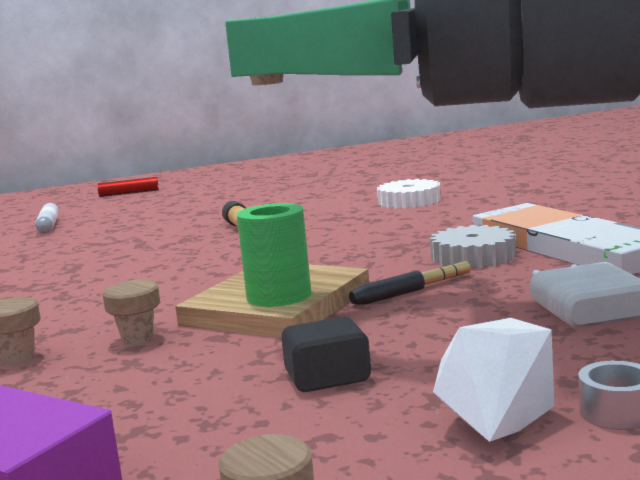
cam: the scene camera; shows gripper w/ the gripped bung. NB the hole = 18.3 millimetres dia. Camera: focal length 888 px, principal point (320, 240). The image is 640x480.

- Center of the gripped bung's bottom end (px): (267, 83)
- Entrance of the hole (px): (269, 210)
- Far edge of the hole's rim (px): (269, 206)
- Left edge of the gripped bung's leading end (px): (252, 85)
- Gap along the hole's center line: 57 mm
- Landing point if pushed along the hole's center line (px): (280, 210)
